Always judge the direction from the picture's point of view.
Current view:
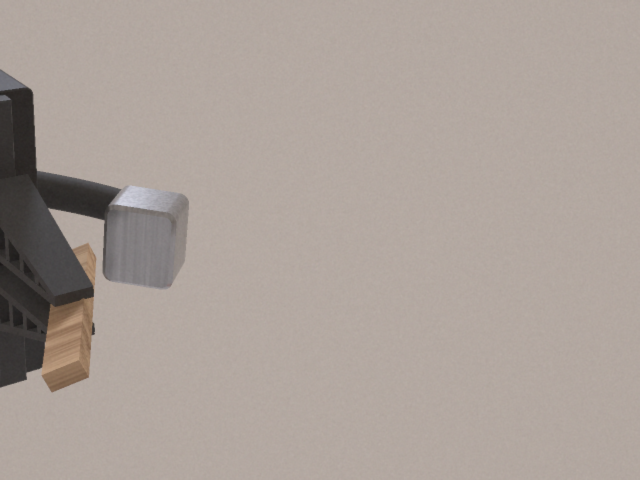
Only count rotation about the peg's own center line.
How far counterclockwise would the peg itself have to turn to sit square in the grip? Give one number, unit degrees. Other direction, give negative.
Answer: -24

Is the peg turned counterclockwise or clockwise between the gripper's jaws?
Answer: Counterclockwise
